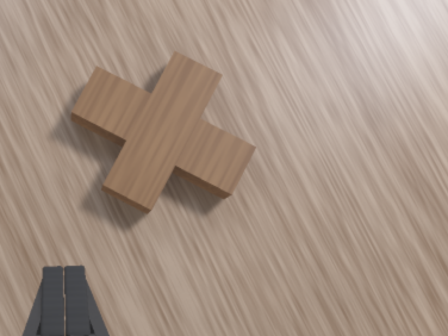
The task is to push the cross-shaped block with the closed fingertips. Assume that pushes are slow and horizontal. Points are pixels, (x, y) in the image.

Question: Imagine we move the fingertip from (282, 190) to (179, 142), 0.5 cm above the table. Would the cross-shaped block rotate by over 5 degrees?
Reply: No.
